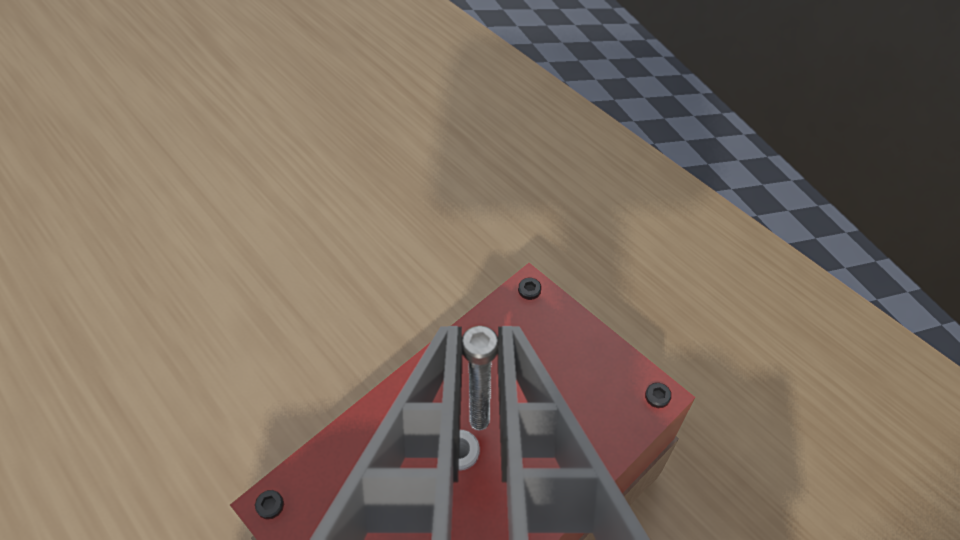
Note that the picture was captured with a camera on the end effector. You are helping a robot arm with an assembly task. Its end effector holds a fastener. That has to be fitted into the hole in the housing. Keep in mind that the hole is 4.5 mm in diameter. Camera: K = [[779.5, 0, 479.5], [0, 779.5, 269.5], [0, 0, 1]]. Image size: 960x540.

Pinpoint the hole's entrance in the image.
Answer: (458, 448)
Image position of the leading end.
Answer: (479, 421)
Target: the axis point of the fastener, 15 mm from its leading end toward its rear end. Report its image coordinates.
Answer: (479, 383)
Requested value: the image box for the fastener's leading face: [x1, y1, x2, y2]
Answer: [469, 412, 489, 430]
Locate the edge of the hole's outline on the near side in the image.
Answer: (458, 459)
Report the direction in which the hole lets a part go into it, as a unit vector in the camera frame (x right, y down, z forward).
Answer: [0.00, 0.58, 0.82]
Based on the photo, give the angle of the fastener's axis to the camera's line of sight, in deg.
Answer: 26.4
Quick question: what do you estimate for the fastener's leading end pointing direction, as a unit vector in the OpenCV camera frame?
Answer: [0.00, 0.61, 0.79]
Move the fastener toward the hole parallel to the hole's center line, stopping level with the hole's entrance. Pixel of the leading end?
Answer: (479, 430)
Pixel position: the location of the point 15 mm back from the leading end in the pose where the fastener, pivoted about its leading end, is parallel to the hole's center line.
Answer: (479, 386)
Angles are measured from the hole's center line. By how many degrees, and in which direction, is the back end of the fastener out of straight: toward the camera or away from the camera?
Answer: 2.1°, away from the camera
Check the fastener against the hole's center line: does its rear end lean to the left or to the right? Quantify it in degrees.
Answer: 0.1° right
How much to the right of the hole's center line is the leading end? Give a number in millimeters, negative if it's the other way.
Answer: 4
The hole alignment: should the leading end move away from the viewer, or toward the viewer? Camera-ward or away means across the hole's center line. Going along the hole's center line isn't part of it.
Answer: toward
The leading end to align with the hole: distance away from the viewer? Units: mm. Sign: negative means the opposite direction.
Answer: -4
